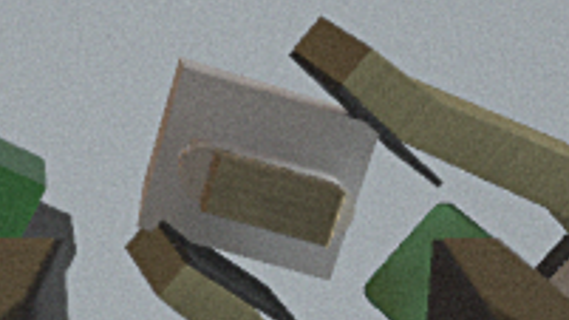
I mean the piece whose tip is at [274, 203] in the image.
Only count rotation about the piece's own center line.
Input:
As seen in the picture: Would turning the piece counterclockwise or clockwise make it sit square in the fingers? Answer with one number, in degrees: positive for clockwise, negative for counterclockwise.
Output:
24
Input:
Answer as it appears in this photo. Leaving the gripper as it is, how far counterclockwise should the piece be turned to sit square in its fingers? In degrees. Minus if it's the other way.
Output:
-24
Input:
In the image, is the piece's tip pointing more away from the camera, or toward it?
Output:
Toward
